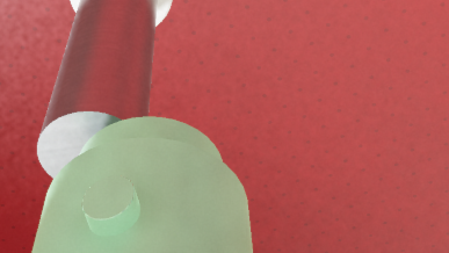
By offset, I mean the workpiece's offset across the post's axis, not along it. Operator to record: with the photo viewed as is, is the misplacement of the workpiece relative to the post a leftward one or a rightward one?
Rightward
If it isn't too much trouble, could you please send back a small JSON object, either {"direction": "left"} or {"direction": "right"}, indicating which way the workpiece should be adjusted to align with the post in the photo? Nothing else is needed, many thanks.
{"direction": "left"}
